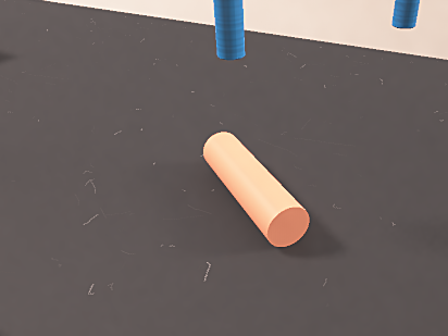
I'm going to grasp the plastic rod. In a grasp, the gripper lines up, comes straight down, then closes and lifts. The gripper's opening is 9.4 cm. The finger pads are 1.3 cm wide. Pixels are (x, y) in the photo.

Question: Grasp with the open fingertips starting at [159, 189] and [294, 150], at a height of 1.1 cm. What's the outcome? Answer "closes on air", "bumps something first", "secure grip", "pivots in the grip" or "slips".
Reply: secure grip
